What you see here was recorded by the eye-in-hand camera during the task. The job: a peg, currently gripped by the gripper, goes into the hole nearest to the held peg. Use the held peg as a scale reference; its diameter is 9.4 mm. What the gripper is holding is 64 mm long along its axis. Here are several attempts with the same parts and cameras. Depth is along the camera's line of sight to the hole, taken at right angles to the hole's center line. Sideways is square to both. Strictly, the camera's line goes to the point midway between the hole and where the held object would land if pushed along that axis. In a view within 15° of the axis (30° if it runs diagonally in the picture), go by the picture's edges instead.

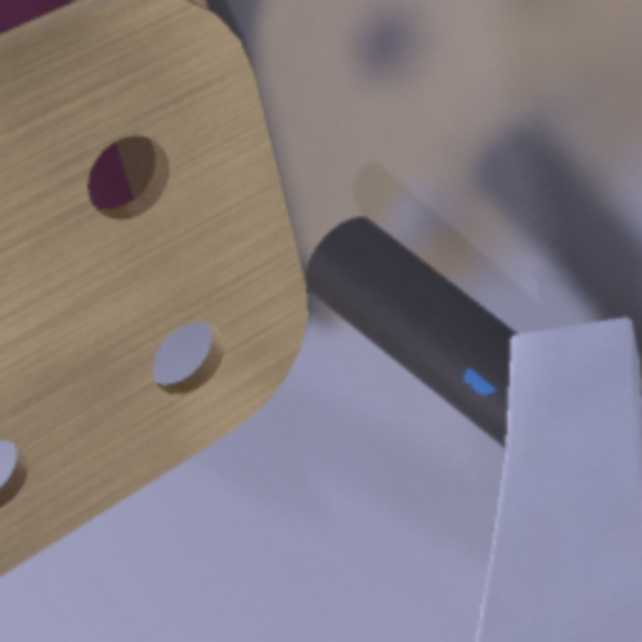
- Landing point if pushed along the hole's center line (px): (177, 141)

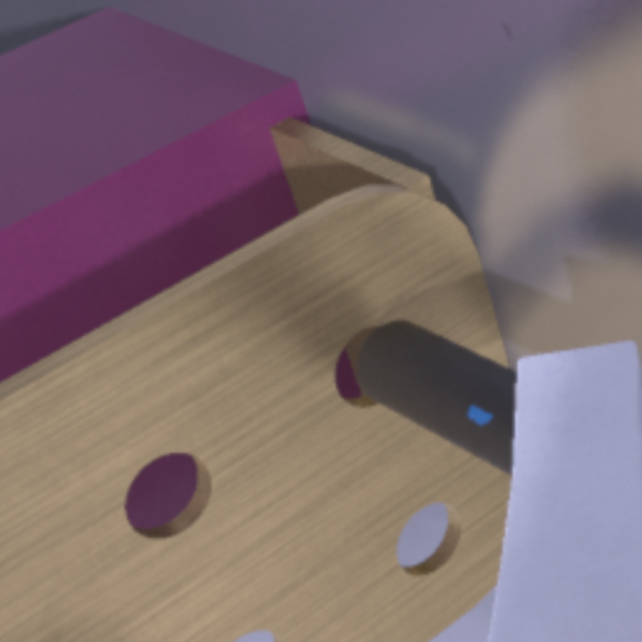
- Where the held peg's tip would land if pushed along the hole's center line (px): (365, 346)

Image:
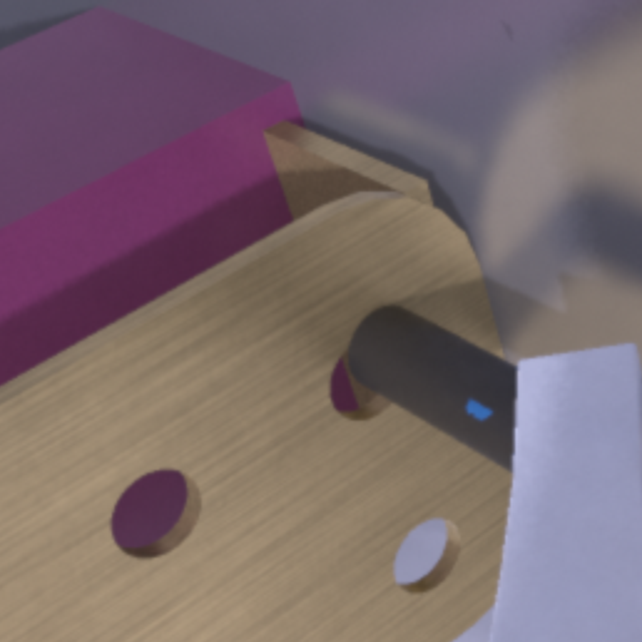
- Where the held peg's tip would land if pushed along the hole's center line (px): (381, 345)

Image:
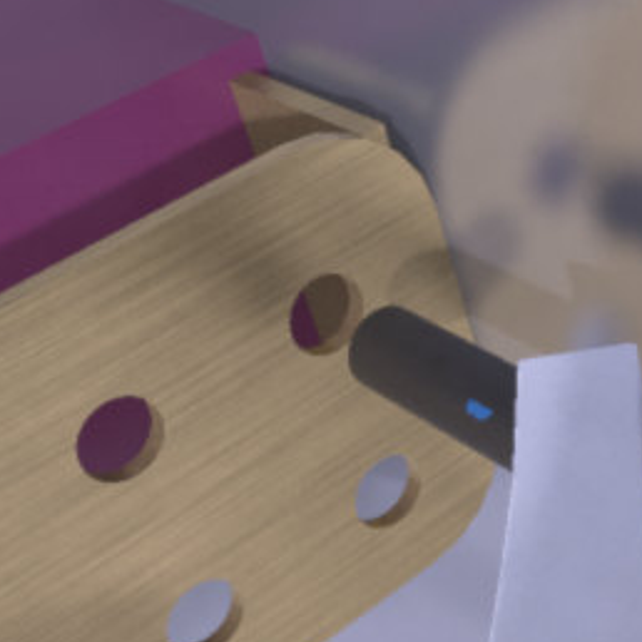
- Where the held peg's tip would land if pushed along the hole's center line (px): (326, 314)

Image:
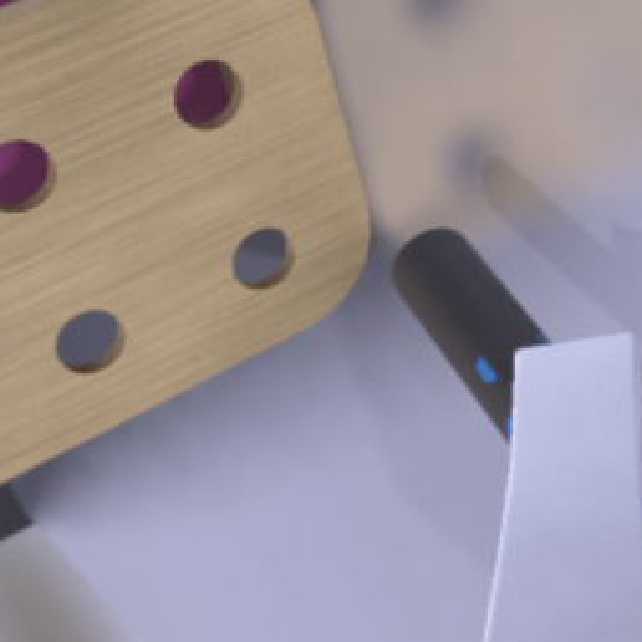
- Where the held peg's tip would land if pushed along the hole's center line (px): (205, 85)
